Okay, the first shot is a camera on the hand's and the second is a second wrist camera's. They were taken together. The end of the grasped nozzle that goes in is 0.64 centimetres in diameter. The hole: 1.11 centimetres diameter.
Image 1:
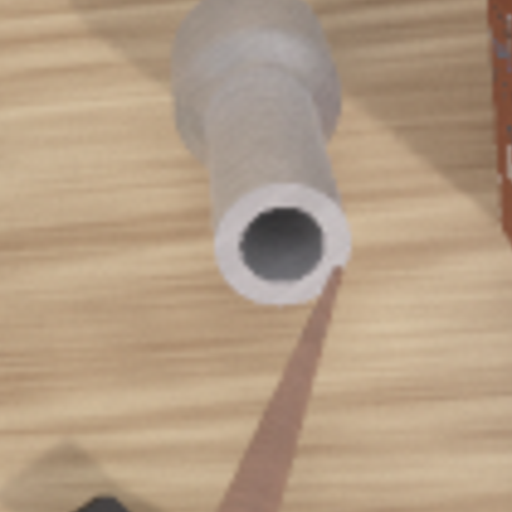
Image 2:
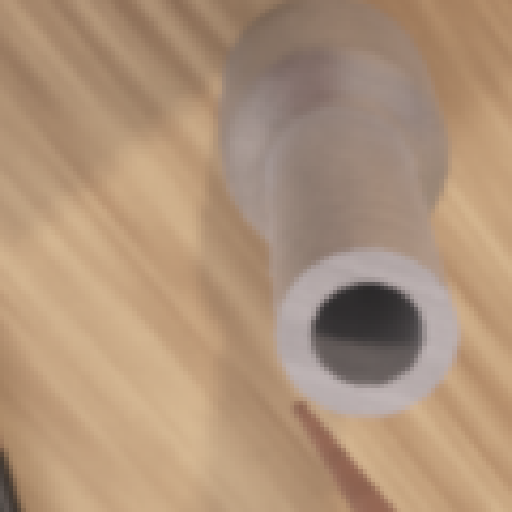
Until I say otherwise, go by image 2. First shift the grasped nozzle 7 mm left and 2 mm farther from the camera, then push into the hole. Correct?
Not yet. That move goes the wrong way. Swing the grasped nozzle's rear end 17° left and 10° closer to the camera, pivoting on its tip. Move the grasped nozzle 7 mm right and 2 mm farther from the camera. Then slide it straight in.
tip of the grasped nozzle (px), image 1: [338, 269]
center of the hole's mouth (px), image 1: [282, 245]
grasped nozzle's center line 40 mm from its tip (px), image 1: [258, 486]
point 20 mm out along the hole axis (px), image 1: [293, 309]
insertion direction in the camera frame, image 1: [0.10, -0.45, 0.89]
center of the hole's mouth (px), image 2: [368, 334]
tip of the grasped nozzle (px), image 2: [298, 406]
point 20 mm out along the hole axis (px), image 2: [382, 415]
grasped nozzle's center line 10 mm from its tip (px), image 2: [339, 464]
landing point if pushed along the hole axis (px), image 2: [291, 323]
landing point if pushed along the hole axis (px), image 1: [322, 206]
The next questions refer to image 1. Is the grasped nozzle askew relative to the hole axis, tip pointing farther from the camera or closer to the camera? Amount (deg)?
closer, 7°
